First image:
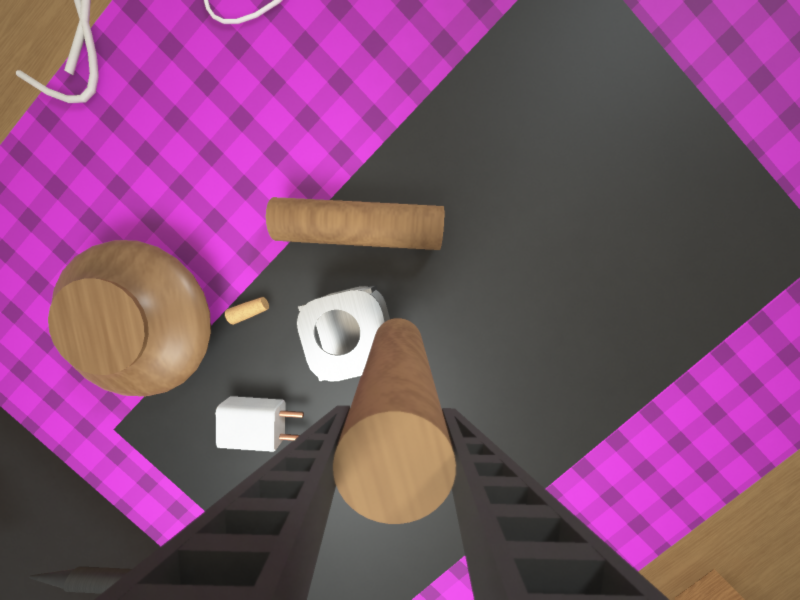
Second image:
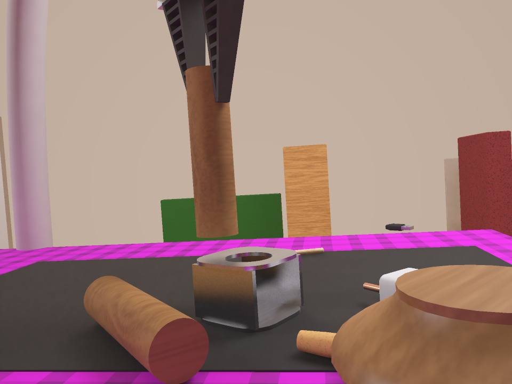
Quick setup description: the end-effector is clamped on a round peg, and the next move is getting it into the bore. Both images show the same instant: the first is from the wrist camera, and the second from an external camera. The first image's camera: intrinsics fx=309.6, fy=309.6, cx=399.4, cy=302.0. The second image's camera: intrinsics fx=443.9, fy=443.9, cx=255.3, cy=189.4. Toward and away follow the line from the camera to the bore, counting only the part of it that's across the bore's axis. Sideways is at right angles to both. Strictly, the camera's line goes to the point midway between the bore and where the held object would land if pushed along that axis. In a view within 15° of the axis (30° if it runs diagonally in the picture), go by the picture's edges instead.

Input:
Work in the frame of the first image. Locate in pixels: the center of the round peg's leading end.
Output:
(397, 342)
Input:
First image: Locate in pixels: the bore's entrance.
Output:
(337, 333)
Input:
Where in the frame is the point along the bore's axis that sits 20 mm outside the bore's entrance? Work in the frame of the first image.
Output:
(329, 340)
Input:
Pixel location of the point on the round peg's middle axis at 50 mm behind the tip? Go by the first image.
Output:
(397, 371)
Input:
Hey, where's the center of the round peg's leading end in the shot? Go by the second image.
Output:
(217, 234)
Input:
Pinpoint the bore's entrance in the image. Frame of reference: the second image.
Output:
(248, 256)
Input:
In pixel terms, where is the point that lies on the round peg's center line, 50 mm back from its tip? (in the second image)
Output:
(212, 164)
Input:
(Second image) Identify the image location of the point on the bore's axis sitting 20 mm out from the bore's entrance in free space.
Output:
(246, 225)
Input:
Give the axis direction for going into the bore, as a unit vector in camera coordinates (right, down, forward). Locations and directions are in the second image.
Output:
[0.06, 1.00, 0.05]
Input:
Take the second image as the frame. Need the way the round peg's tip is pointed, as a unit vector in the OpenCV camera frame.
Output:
[0.07, 1.00, 0.02]
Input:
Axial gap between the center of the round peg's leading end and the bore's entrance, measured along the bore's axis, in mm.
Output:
10 mm
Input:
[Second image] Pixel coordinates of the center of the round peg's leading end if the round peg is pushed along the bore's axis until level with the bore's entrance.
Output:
(218, 249)
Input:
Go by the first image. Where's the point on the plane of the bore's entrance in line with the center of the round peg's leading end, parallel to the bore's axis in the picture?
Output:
(398, 338)
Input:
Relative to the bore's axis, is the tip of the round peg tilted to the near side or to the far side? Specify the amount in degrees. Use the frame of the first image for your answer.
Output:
0 deg
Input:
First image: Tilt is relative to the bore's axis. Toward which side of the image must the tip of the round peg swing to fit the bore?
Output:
Right
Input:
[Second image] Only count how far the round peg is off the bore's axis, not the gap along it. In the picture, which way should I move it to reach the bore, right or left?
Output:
right
